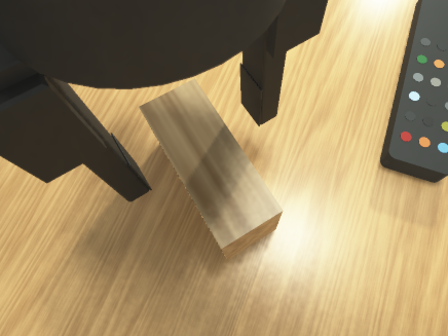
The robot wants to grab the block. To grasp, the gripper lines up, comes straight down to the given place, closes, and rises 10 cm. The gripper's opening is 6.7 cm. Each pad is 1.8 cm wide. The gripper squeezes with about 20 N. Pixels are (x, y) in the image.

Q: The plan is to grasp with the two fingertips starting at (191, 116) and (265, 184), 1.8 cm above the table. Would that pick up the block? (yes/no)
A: no
